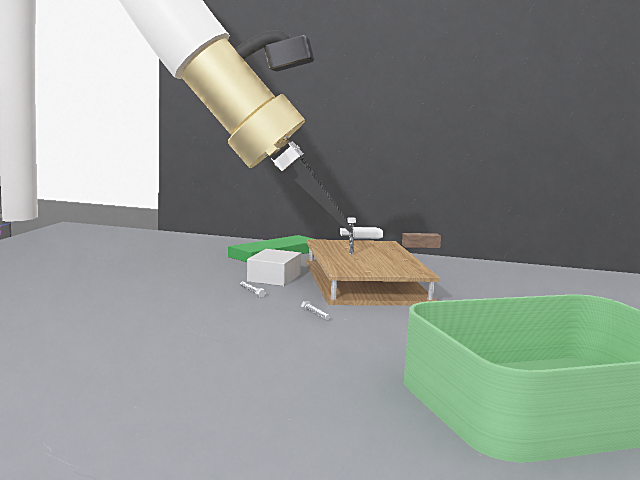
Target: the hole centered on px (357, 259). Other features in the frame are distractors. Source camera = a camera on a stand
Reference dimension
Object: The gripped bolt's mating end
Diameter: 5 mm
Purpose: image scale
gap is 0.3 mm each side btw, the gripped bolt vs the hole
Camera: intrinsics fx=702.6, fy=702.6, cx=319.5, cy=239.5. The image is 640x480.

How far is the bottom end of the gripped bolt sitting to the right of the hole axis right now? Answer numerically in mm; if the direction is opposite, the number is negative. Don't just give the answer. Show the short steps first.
Leading end at [351, 253], hole at [357, 259]
Gap along the axis ≈ 0.9 mm
Pushed straight in, it lands at [351, 254]
Its miss has a component of 6.1 px to the left
Scale that way ≈ 1.01 px/mm
Offset = 6.1 / 1.01 = 6.0 mm
Final answer: -6.0
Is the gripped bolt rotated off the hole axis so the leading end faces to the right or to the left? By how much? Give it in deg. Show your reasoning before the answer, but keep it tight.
Leading end at [351, 253]
30 mm back along its center line: [351, 224]
If it were straight, that would be at [353, 224]
The difference has a component of 2.0 px to the left
At about 1.0 px/mm, that's 2.0 / 1.0 = 2.0 mm
Its upper end leans asin(2.0 / 30) = 4° that way, so its leading end points to the right
Final answer: Right, 4°
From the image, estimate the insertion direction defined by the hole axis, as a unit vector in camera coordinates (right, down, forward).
[-0.05, 0.98, 0.20]
